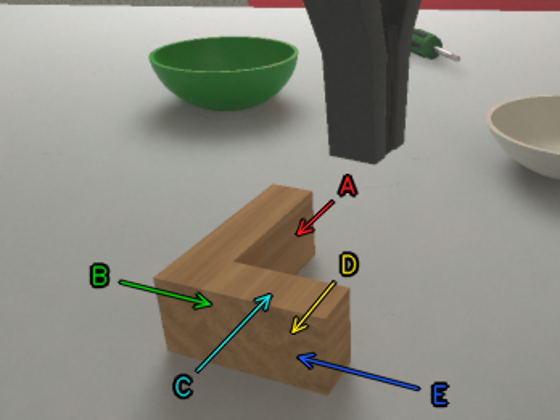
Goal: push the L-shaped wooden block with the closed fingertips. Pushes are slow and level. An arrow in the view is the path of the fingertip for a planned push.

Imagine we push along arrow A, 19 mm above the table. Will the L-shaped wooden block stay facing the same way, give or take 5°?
Yes
